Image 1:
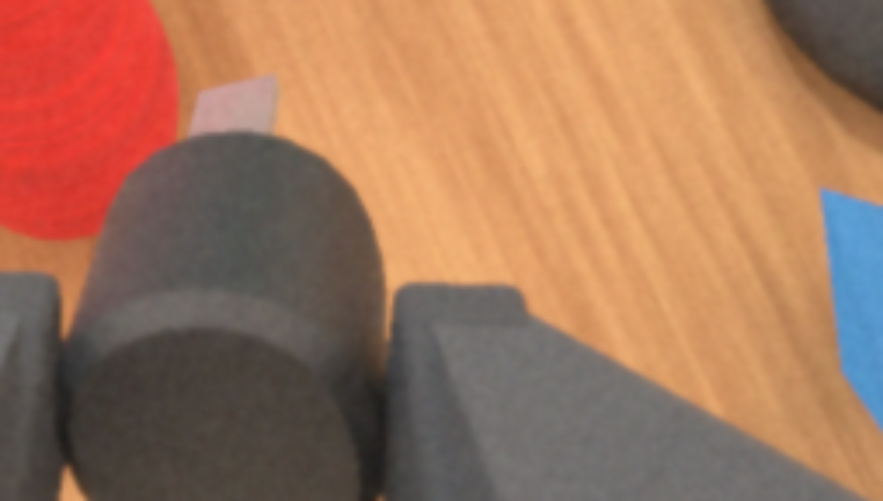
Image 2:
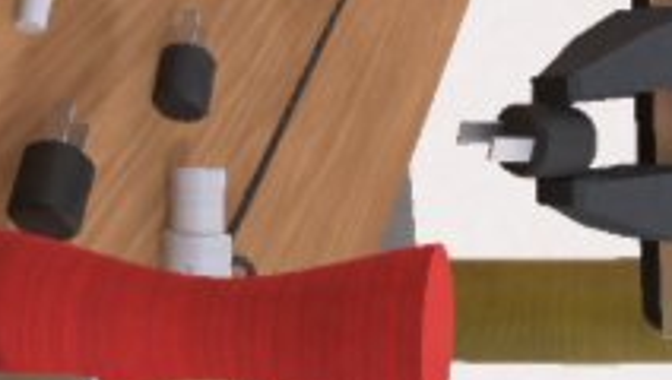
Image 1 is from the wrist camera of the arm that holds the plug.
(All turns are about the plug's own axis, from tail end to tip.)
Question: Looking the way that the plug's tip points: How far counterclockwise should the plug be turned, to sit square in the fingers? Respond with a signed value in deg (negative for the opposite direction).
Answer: -18.6
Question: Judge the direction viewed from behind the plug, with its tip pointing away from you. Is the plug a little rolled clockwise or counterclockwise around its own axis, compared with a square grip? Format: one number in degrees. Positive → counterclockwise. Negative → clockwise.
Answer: 18.6
